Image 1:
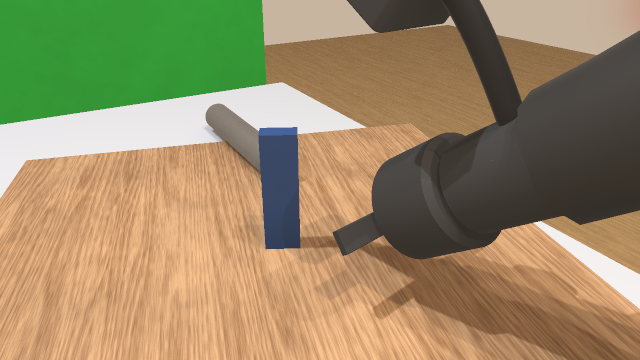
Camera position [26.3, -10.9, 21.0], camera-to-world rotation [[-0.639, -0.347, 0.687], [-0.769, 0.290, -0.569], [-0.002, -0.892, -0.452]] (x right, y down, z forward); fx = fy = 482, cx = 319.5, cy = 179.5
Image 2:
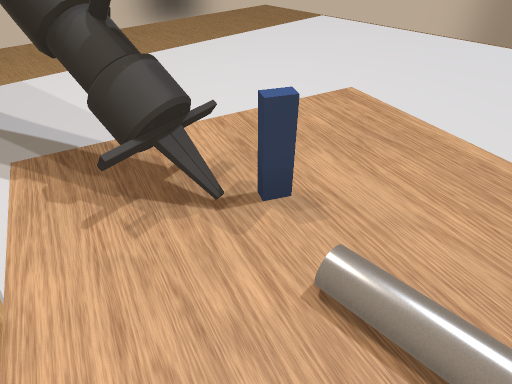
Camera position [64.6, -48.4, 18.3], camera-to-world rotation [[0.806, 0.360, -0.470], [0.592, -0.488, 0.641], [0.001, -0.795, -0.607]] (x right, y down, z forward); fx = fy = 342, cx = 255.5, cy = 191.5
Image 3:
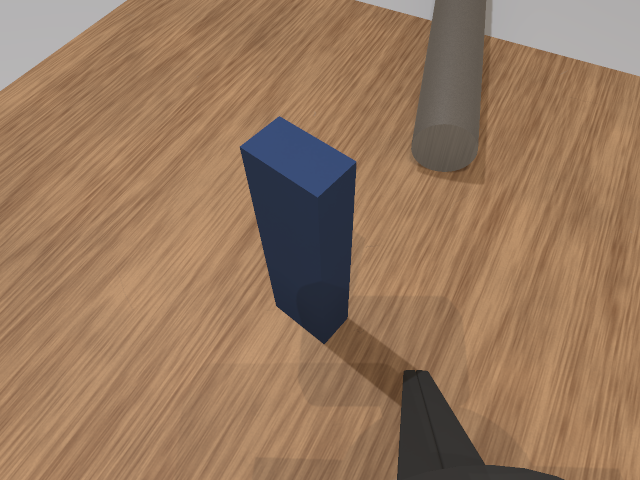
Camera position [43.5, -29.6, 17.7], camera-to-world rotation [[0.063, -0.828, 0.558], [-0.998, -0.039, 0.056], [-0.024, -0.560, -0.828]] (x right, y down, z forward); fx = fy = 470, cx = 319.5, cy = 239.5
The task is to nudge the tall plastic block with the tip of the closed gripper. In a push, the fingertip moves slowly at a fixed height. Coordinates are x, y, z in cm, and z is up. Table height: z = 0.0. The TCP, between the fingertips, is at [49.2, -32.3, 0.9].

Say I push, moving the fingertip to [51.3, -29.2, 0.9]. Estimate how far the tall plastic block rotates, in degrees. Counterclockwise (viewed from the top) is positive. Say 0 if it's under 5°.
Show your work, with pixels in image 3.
The push goes from [415, 374] to [331, 315].
In image 3, it goes mostly left.
The center of mass is at [306, 252]. Projected to the push's height, it's at [310, 301].
The push's line passes through the center of mass.
Pushing left, through the center of mass, slides it with almost no turn.
Answer: 0
